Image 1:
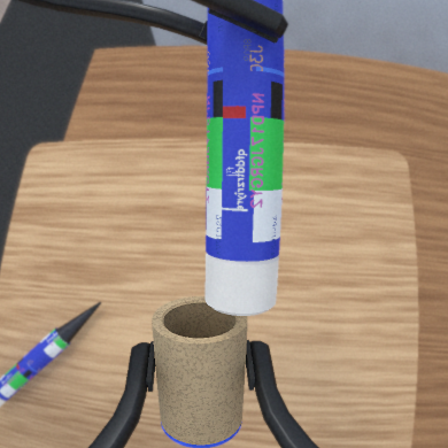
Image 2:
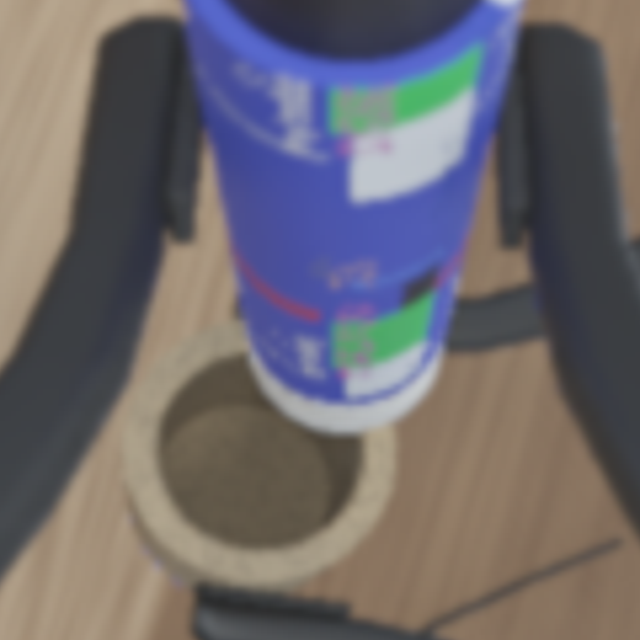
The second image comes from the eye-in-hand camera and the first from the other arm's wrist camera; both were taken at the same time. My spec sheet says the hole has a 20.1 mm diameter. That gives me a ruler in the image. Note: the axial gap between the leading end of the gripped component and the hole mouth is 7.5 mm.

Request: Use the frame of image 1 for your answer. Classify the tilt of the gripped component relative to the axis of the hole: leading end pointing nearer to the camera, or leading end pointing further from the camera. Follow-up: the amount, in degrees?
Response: 6 degrees nearer

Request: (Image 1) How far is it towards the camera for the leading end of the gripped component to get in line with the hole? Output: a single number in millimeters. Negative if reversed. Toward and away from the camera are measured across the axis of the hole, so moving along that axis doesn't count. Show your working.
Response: Leading end at [240, 303], hole at [199, 317]
Gap along the axis ≈ 7.5 mm
Pushed straight in, it lands at [239, 328]
Its miss has a component of 10.7 px nearer to the camera
Scale that way ≈ 1.87 px/mm
Offset = 10.7 / 1.87 = 5.7 mm
So: -5.7

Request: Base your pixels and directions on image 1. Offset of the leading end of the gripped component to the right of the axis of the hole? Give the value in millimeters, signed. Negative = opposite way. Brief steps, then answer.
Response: Leading end at [240, 303], hole at [199, 317]
Gap along the axis ≈ 7.5 mm
Pushed straight in, it lands at [239, 328]
Its miss has a component of 39.9 px to the right
Scale that way ≈ 3.72 px/mm
Offset = 39.9 / 3.72 = 10.7 mm
So: 10.7
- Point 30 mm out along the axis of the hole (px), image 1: [197, 211]
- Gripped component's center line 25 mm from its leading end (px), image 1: [243, 205]
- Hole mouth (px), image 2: [259, 449]
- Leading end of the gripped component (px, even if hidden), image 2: [344, 342]
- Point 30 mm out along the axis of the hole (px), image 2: [280, 402]
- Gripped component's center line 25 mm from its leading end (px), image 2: [346, 275]
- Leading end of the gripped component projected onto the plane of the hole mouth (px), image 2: [337, 356]

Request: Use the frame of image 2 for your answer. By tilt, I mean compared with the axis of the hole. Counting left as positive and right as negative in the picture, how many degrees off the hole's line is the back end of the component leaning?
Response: 5°

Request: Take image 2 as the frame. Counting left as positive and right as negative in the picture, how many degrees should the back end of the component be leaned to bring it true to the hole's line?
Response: -5°
